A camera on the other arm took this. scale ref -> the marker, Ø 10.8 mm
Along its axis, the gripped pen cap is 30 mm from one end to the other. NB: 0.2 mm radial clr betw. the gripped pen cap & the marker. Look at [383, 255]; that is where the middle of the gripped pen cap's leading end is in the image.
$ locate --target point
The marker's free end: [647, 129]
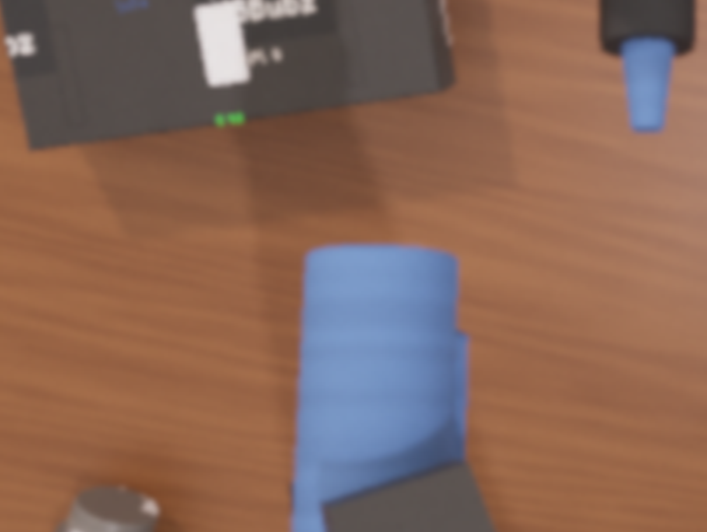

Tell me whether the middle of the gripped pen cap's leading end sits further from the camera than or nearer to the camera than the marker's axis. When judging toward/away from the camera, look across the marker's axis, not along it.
Nearer

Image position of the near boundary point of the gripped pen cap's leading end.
[375, 244]

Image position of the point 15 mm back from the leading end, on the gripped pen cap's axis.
[376, 427]

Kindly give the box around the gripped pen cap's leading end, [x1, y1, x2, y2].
[306, 244, 458, 265]

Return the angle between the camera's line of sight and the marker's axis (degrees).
77°

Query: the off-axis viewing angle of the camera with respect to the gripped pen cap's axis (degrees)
82°

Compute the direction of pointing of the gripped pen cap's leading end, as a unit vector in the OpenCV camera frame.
[0.00, -0.98, 0.20]

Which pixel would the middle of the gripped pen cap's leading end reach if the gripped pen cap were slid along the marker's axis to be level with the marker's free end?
[389, 95]

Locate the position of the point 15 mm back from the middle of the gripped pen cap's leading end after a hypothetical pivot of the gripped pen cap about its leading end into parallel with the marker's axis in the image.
[376, 427]
